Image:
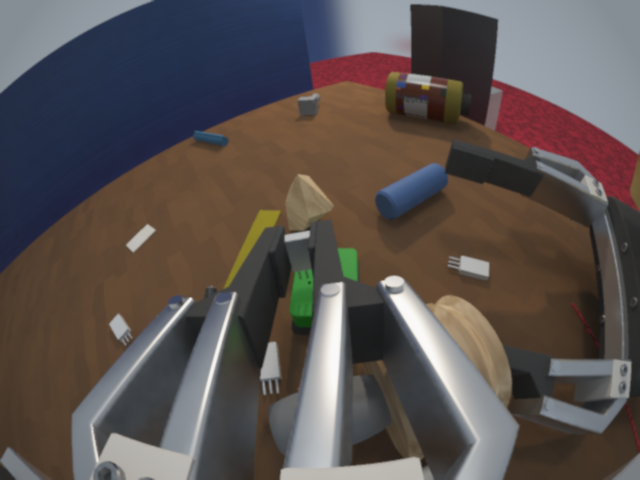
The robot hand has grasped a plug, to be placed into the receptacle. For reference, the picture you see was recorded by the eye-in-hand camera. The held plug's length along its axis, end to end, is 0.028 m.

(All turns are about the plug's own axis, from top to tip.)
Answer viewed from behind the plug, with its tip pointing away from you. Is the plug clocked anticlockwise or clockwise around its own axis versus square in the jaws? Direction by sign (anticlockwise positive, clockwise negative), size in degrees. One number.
5.4

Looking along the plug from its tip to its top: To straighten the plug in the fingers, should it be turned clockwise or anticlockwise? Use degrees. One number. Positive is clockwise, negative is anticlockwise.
-5.4
